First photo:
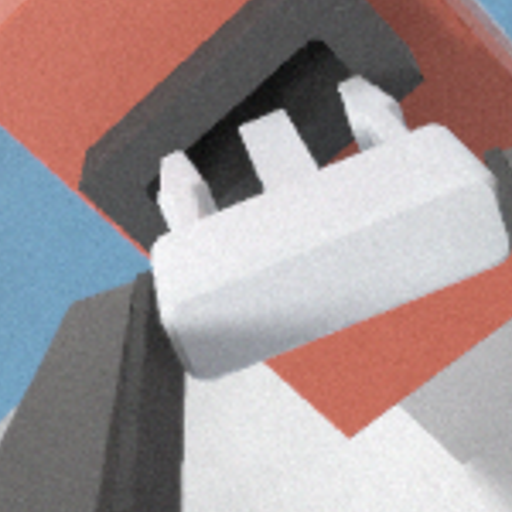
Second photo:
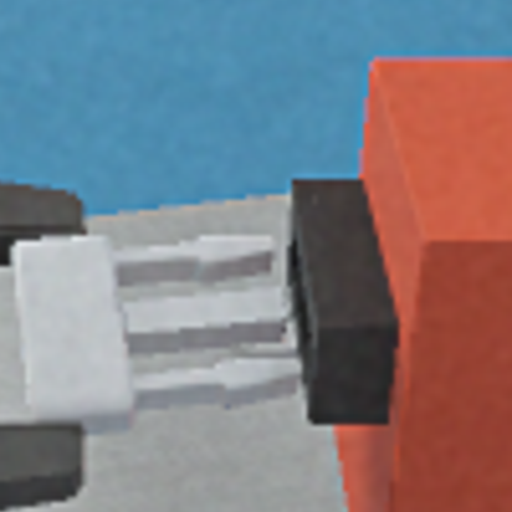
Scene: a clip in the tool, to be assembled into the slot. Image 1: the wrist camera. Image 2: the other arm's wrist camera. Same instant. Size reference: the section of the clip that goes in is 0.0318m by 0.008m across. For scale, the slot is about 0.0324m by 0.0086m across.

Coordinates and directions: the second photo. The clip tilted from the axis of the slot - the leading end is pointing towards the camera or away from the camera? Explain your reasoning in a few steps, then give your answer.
If it were straight, the clip would be seen about 84° from end-on
It's seen about 78° from end-on
Its tail end leans 84 - 78 = 6° towards the camera, so its leading end points away from the camera
Answer: Away
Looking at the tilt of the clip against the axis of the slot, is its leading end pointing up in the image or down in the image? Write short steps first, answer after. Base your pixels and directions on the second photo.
Leading end at (284, 314)
30 mm back along its center line: (114, 331)
If it were straight, that would be at (113, 316)
The difference has a component of 14.7 px down in the image
At about 5.75 px/mm, that's 14.7 / 5.75 = 2.6 mm
Its tail end leans asin(2.6 / 30) = 5° that way, so its leading end points up in the image
Answer: Up
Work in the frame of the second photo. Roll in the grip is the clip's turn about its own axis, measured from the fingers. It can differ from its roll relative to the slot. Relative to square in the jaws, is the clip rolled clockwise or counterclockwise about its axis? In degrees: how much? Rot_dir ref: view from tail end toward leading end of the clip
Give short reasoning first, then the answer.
Across its leading end, its midline runs from (269, 247) to (299, 384)
Square in the fingers, that would run from (269, 247) to (299, 385)
So it's rolled about 0°
Answer: 0°
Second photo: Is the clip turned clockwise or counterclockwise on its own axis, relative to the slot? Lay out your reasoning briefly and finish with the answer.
Across its leading end, its midline runs from (269, 247) to (299, 384)
Matched to the slot, that would run from (266, 268) to (302, 364)
So it's rolled about 22° clockwise
Answer: Clockwise
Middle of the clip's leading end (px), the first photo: (270, 143)
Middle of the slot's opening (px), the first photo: (247, 135)
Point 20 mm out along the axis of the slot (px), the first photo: (252, 198)
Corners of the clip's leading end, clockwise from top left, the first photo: (160, 158), (360, 74), (379, 128), (183, 210)
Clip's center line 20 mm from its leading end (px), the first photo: (296, 193)
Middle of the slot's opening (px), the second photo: (300, 297)
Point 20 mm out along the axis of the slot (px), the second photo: (187, 298)
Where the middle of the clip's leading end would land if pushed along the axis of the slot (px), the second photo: (301, 314)
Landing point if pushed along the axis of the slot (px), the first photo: (269, 135)
